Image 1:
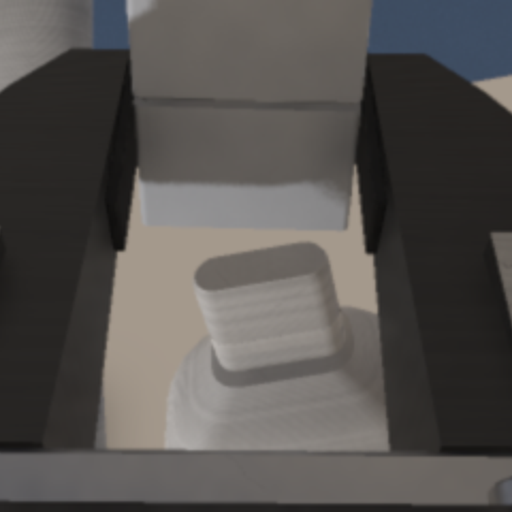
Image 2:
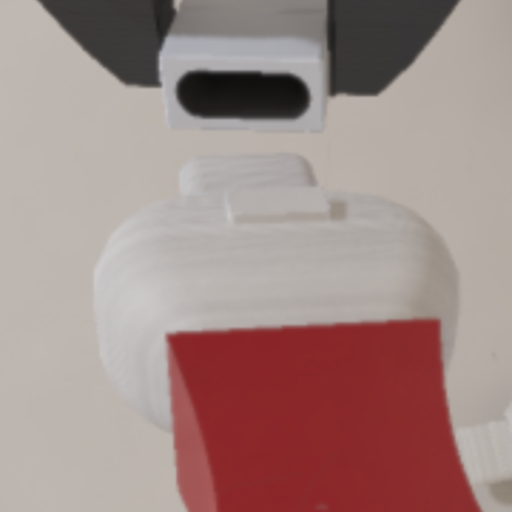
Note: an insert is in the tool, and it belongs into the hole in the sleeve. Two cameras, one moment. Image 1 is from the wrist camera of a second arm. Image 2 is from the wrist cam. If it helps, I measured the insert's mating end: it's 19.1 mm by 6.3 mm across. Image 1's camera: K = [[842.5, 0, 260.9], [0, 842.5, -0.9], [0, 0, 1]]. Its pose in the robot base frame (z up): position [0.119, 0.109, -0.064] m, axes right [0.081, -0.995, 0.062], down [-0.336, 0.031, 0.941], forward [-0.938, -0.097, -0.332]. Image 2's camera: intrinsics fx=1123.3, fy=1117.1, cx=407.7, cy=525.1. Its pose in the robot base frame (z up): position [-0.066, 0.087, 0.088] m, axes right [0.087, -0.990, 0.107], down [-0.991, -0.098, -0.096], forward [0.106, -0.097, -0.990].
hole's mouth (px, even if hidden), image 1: (246, 196)
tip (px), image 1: (259, 266)
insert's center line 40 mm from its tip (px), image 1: (307, 435)
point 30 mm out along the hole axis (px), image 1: (243, 352)
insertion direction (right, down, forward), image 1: [0.02, -0.86, -0.52]
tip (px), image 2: (246, 173)
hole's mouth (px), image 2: (243, 95)
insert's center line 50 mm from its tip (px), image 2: (298, 385)
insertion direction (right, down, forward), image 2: [0.00, -0.71, 0.71]
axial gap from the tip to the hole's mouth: 16.8 mm
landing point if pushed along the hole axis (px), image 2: (257, 121)
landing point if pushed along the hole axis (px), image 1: (262, 174)
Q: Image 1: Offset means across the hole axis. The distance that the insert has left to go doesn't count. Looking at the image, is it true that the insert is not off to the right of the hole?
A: No
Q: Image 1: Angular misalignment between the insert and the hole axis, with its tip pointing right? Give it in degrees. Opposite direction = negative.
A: -12
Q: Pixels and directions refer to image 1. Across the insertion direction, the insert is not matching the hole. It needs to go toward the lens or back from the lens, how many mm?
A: Toward the lens, 3.9 mm.
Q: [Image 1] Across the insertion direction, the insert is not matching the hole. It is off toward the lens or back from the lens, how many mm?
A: Back from the lens, 3.9 mm.
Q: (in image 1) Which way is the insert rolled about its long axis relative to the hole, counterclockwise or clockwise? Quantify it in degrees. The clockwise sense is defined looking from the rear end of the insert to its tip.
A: clockwise, 3°
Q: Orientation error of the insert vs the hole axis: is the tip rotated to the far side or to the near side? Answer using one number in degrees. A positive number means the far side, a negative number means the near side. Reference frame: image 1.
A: 0
